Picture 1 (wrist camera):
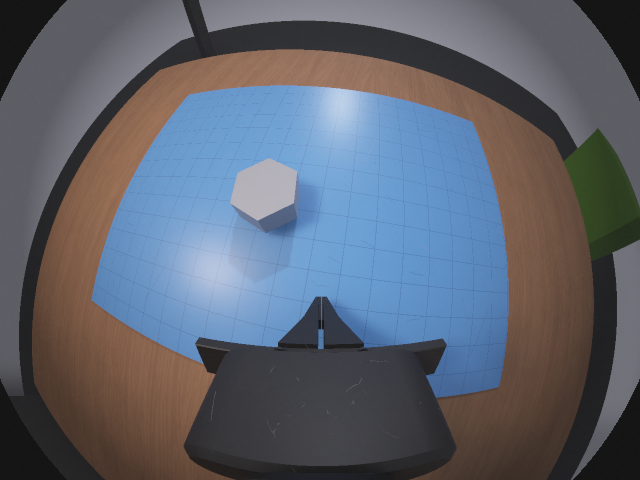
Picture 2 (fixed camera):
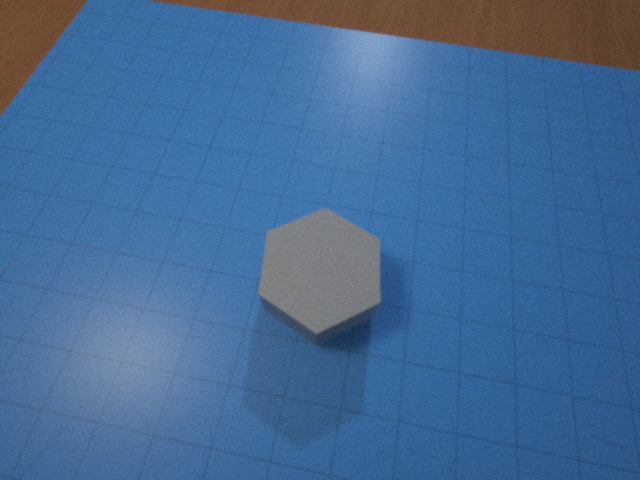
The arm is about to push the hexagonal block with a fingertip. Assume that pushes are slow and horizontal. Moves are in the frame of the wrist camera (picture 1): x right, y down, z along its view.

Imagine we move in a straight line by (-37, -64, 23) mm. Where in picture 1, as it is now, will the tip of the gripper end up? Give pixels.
(273, 210)

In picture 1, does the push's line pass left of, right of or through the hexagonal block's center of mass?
Through it

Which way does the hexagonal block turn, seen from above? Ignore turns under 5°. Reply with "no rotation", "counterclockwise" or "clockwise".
no rotation
